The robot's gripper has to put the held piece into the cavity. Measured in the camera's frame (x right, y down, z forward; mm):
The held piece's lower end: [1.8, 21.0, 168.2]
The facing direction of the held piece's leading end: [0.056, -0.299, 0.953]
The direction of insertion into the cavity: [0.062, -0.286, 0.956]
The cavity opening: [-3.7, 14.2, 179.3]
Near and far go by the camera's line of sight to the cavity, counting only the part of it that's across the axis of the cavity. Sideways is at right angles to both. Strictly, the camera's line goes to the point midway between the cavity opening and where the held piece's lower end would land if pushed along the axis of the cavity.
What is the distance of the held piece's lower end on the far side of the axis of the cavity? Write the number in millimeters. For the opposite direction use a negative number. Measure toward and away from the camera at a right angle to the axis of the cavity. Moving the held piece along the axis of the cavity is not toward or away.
2.3
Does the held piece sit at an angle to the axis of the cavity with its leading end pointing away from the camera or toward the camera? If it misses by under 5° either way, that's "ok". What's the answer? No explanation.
ok
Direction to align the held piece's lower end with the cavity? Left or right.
left
